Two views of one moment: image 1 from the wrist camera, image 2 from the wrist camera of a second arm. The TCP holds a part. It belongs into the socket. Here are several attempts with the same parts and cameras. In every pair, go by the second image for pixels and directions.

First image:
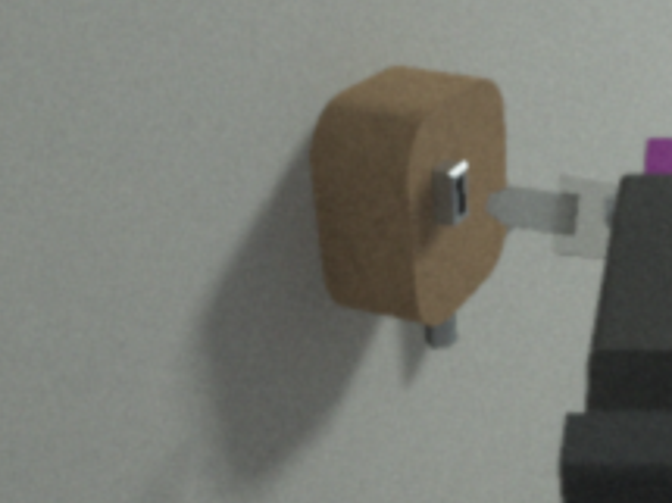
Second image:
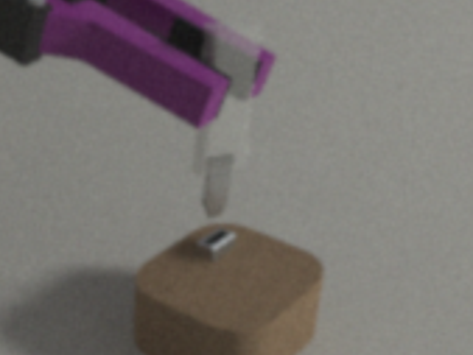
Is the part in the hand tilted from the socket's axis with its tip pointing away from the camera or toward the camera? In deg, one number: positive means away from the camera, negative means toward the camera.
-2

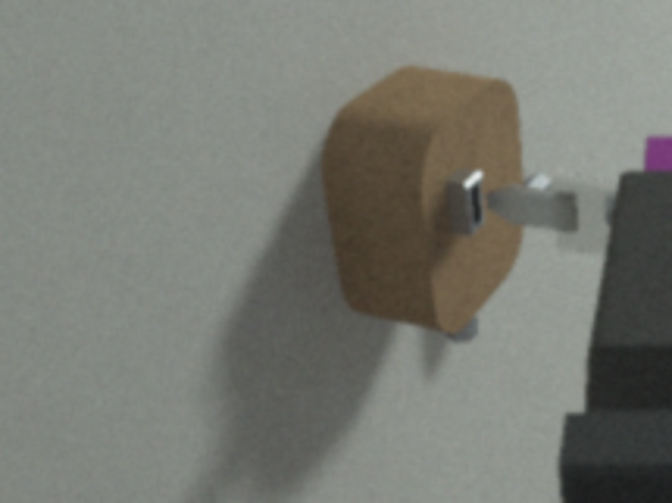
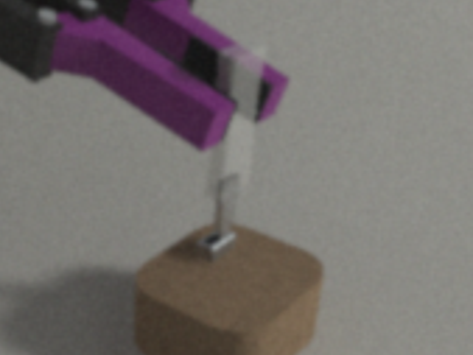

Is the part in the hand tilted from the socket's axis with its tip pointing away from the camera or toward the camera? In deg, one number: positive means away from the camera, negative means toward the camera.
-1

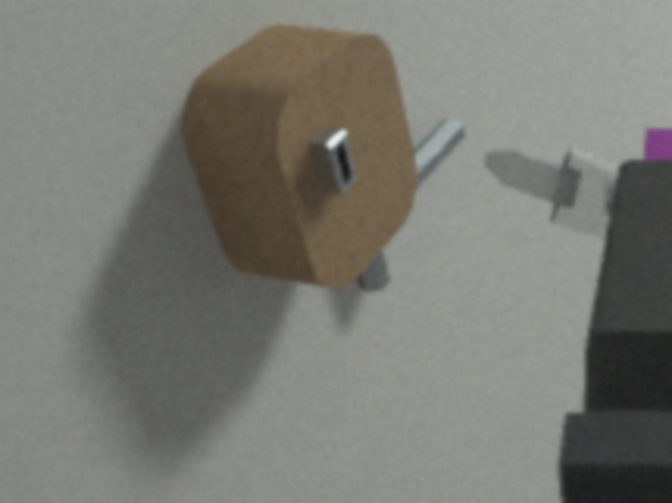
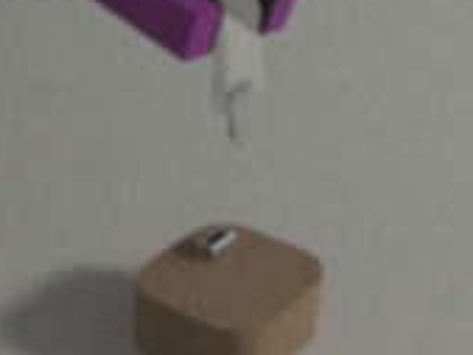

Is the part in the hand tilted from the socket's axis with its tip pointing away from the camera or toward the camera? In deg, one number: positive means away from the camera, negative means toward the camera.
13

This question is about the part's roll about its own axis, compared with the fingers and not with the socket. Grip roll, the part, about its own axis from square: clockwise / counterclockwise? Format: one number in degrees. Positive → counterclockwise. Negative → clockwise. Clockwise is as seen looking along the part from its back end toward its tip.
0

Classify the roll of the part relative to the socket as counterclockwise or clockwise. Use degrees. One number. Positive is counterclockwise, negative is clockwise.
-6

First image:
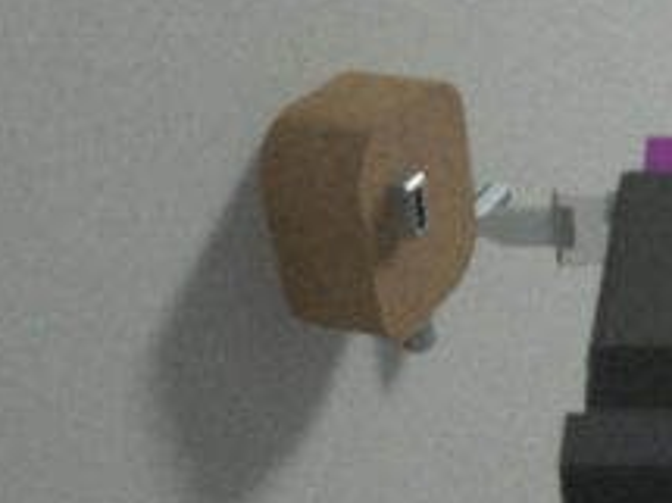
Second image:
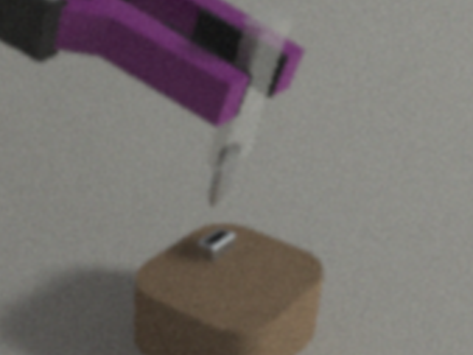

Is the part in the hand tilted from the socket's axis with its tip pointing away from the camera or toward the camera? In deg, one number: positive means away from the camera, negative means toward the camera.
4

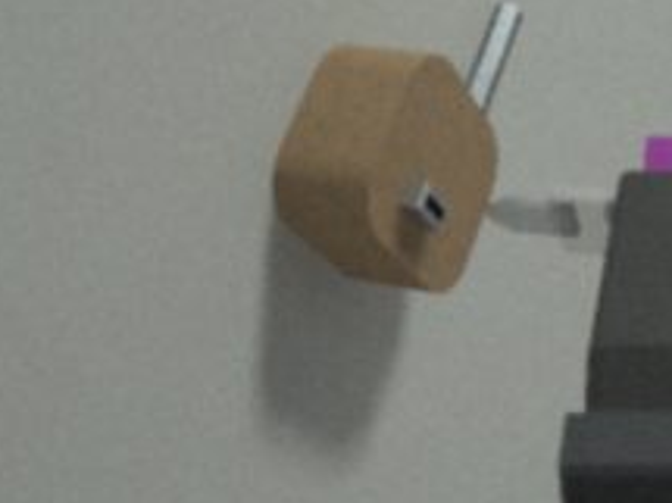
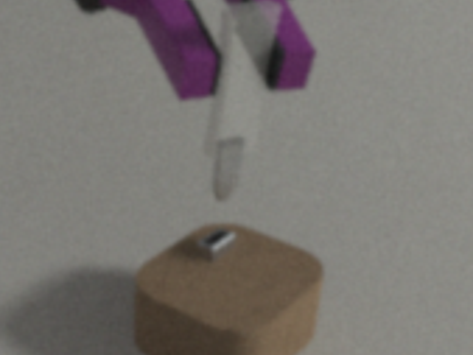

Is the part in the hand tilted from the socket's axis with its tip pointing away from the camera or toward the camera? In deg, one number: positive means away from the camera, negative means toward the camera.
0

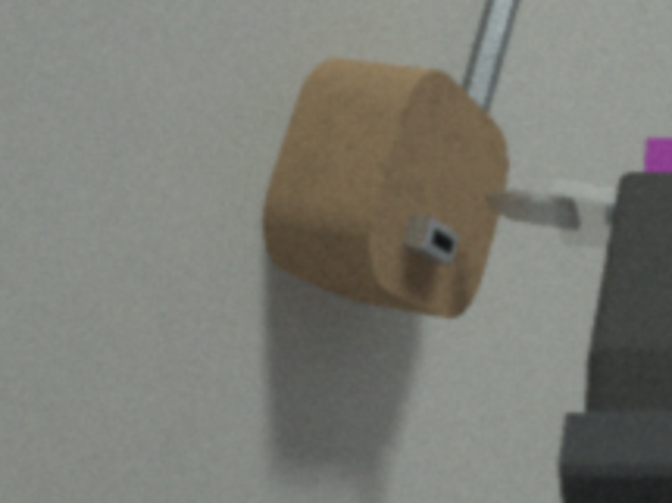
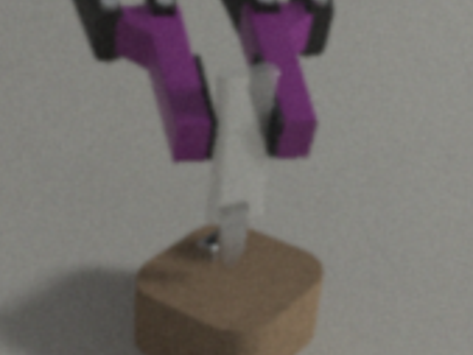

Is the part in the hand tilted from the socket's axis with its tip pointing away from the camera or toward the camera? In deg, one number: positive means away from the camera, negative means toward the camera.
0
